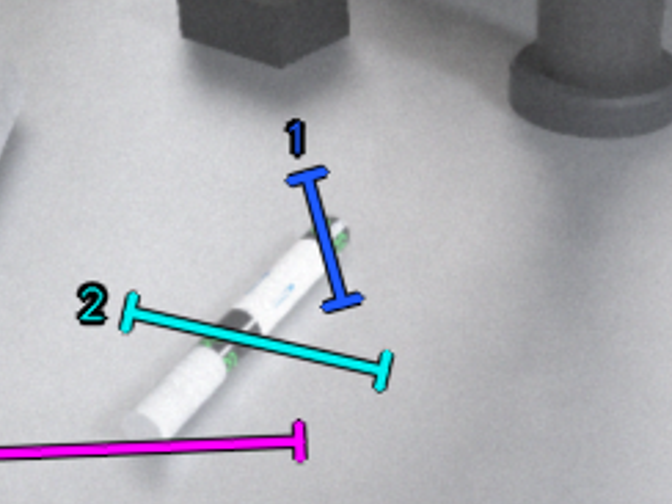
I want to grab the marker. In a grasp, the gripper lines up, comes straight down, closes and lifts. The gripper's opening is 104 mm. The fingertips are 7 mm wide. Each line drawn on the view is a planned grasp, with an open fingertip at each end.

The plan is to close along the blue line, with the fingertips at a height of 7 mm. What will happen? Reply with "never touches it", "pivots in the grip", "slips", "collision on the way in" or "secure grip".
slips
